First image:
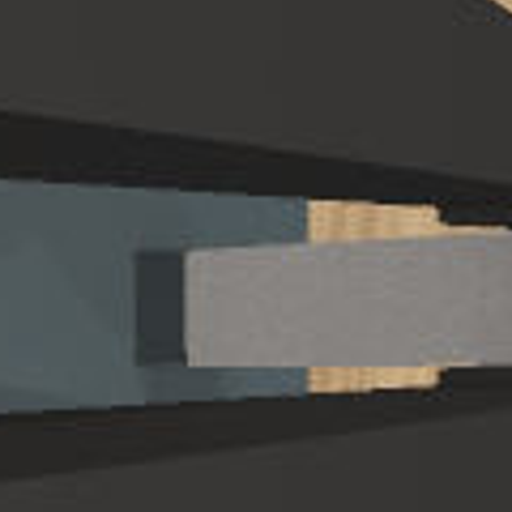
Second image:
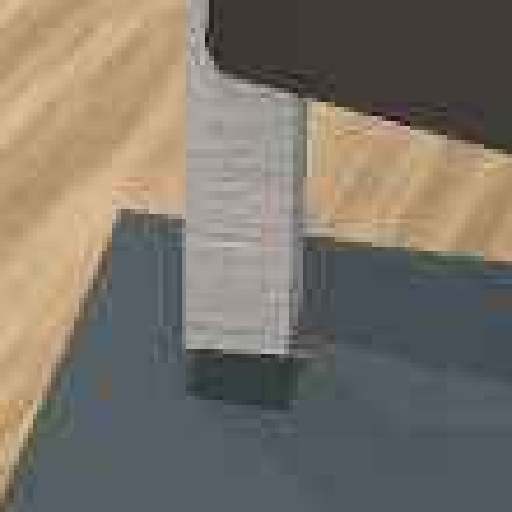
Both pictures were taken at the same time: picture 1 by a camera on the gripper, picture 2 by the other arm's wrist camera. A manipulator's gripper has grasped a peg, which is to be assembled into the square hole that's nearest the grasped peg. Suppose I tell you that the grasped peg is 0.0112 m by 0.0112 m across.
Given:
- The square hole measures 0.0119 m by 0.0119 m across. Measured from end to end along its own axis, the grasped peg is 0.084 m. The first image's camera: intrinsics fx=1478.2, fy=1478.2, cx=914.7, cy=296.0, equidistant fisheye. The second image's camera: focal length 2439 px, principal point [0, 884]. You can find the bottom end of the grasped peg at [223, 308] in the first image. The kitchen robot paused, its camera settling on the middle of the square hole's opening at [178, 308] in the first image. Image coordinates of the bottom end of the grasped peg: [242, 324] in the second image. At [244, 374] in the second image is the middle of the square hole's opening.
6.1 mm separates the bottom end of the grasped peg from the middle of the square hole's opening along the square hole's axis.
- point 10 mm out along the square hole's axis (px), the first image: [244, 308]
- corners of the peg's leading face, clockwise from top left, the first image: [184, 251], [257, 254], [260, 363], [187, 367]
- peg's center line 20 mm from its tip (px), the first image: [379, 303]
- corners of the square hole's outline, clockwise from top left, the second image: [200, 339], [304, 354], [289, 410], [181, 394]
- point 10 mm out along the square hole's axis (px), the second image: [252, 293]
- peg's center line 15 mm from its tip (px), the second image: [245, 198]
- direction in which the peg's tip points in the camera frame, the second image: [0.05, 0.72, 0.69]
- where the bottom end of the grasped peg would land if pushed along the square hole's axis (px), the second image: [237, 372]
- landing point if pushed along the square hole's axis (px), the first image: [183, 308]

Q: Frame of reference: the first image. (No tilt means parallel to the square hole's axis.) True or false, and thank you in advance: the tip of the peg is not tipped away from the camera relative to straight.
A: True

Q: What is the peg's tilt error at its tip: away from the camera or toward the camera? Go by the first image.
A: The tip is off by 4° toward the camera.

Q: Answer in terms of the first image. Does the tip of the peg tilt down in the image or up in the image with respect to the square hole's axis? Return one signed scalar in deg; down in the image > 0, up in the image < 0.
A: 2
